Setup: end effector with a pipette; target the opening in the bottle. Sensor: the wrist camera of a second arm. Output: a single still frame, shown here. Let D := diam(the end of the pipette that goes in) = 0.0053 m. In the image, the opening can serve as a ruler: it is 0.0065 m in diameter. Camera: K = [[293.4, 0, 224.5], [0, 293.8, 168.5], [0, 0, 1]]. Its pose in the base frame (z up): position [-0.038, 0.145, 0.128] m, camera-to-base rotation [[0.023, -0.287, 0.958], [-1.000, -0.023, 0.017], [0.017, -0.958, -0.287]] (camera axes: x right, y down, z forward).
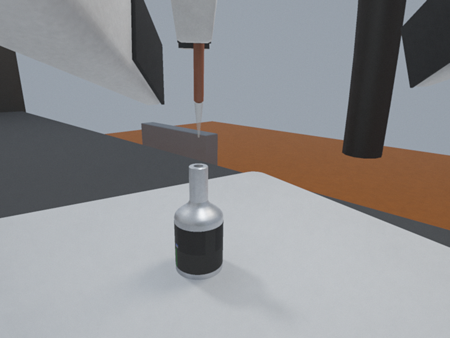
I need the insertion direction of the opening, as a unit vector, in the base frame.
[0.00, 0.00, -1.00]
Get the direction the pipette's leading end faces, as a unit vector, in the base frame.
[0.24, 0.04, -0.97]
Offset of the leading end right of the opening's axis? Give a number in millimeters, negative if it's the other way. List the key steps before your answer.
Leading end at [198, 137], opening at [198, 165]
Gap along the axis ≈ 19.3 mm
Pushed straight in, it lands at [198, 166]
Its miss has a component of 0.5 px right
Scale that way ≈ 1.54 px/mm
Offset = 0.5 / 1.54 = 0.3 mm
Final answer: 0.3
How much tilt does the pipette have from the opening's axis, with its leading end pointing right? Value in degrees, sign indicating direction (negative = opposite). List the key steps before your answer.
Leading end at [198, 137]
50 mm back along its center line: [198, 52]
If it were straight, that would be at [197, 51]
The difference has a component of 0.8 px right
At about 1.79 px/mm, that's 0.8 / 1.79 = 0.4 mm
Its top leans asin(0.4 / 50) = 0° that way
Final answer: 0
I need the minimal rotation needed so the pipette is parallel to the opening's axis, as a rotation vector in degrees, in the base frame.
[-2, 14, 0]
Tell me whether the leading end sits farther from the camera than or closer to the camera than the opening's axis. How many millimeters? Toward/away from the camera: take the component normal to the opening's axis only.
Hard to tell from this view: probably between 7.0 mm closer and 3.0 mm farther. A closer look or another angle would help.
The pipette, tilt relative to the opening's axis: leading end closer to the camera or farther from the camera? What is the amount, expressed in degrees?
14° farther
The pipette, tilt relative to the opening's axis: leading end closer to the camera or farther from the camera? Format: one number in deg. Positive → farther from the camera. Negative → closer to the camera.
14
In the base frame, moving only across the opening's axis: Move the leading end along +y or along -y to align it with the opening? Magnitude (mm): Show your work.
Move right ≈ -0.3 mm, along [0.11, -0.99, 0.00]
Move farther from the camera ≈ 1.6 mm, along [0.99, 0.11, 0.00]
y: -0.3 × -0.99 + 1.6 × 0.11 = 0.5 mm
Final answer: 0.5 mm +y
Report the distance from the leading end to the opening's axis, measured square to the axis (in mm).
1.6
